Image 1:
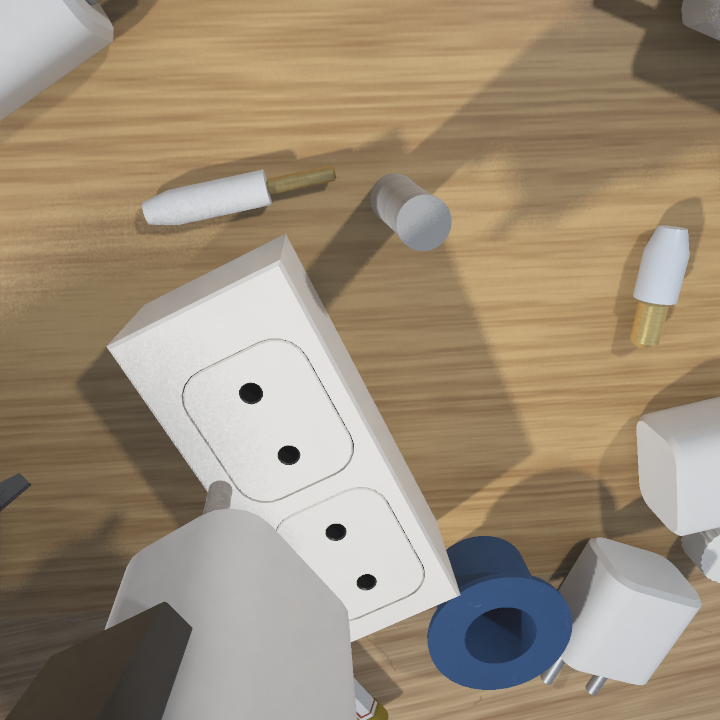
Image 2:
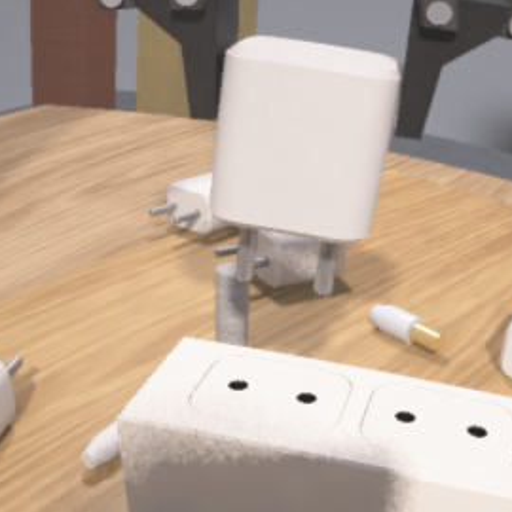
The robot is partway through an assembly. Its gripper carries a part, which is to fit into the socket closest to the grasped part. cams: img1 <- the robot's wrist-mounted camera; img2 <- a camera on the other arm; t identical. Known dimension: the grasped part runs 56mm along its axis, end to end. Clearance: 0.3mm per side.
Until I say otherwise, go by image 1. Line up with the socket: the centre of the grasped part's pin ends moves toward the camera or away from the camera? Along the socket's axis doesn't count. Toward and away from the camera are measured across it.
Toward
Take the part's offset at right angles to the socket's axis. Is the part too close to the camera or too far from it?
Too far
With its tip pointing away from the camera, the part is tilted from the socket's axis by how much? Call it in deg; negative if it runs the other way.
-5
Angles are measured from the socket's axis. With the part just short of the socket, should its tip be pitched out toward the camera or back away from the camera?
Back away from the camera
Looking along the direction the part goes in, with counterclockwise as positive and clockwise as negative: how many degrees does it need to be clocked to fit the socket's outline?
-7°
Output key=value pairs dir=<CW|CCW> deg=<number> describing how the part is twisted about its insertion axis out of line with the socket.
dir=CCW deg=7
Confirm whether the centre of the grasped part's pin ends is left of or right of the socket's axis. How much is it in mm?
Left, 1.3 mm
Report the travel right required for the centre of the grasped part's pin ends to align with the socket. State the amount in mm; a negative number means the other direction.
1.3
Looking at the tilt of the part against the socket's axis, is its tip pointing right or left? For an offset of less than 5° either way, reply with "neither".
neither
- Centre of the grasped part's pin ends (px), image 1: (251, 520)
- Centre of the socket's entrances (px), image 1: (270, 425)
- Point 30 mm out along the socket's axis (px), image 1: (261, 495)
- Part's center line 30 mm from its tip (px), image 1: (235, 656)
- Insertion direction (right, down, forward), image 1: [-0.08, -0.36, 0.93]
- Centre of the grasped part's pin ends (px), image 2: (283, 284)
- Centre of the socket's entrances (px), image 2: (272, 391)
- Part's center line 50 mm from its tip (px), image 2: (315, 77)
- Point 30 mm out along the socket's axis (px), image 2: (276, 288)
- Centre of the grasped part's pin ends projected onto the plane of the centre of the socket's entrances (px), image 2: (277, 399)
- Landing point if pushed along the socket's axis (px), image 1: (263, 438)
